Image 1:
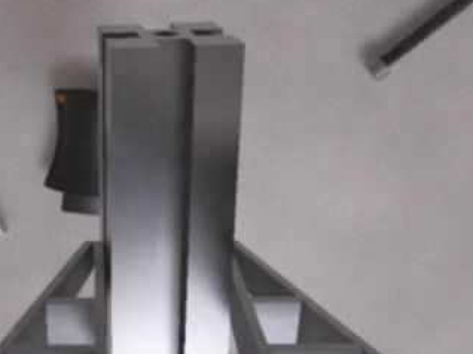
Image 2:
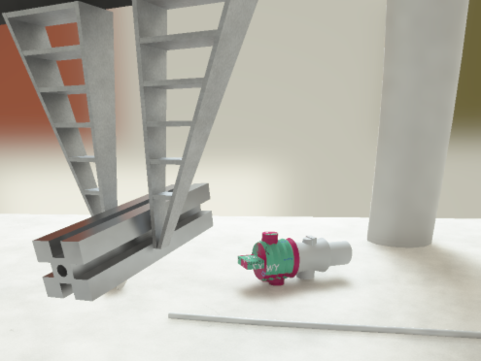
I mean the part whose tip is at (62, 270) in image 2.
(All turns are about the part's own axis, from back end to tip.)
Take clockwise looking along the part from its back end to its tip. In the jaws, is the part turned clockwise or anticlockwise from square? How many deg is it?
5° clockwise
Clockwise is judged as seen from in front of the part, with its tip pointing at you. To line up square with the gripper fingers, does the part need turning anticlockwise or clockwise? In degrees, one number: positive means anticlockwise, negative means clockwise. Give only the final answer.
-5
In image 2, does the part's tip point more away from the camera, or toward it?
Toward
